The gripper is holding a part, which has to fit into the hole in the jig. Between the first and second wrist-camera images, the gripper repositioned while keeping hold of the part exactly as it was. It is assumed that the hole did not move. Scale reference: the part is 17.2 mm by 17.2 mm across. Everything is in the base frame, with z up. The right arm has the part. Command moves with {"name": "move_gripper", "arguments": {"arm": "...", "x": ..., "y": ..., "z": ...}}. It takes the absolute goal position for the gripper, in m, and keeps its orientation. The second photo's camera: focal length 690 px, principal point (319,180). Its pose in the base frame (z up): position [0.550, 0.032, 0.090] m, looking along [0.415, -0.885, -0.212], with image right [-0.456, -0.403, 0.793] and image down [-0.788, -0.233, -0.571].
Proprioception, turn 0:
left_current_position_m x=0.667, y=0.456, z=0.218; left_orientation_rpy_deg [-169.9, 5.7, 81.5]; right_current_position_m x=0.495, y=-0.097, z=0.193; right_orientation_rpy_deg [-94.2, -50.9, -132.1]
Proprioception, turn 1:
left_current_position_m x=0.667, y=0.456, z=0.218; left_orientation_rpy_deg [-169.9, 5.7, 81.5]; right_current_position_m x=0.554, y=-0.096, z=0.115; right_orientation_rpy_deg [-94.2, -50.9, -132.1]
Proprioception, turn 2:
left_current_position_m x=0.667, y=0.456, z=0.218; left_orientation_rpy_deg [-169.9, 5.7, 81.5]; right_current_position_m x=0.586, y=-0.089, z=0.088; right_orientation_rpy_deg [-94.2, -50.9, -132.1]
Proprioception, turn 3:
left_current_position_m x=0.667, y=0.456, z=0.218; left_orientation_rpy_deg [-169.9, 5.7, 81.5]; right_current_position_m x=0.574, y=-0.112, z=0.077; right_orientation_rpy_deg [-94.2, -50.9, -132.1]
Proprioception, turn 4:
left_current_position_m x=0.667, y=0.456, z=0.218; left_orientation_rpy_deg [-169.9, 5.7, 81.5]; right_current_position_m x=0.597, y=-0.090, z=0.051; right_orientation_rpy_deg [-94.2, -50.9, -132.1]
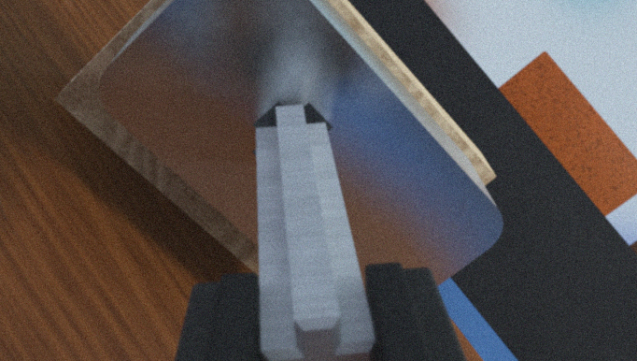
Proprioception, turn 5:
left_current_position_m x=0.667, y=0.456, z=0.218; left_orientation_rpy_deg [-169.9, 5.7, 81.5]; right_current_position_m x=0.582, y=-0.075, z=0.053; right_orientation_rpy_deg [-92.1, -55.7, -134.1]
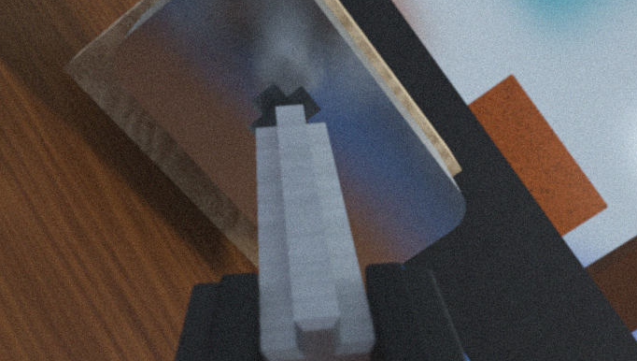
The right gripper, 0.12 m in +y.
{"name": "move_gripper", "arguments": {"arm": "right", "x": 0.582, "y": 0.045, "z": 0.053}}
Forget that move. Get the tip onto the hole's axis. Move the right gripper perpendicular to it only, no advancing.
{"name": "move_gripper", "arguments": {"arm": "right", "x": 0.581, "y": -0.076, "z": 0.050}}
